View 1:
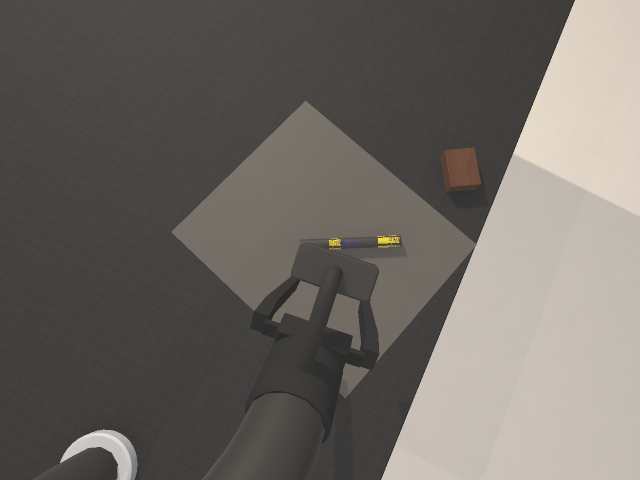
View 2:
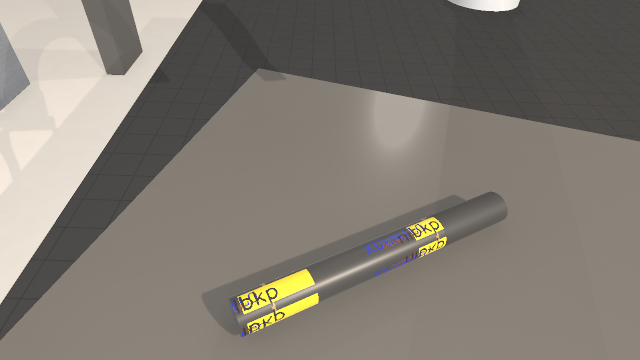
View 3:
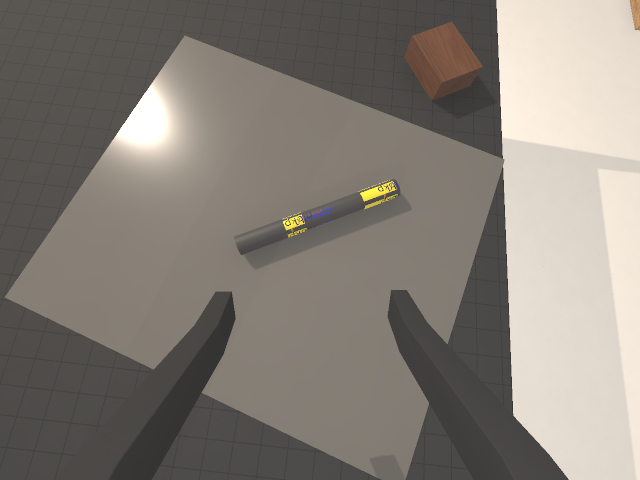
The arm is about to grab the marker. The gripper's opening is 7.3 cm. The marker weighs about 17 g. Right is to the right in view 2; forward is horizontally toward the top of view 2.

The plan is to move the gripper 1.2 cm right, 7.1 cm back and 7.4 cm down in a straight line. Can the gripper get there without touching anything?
Yes
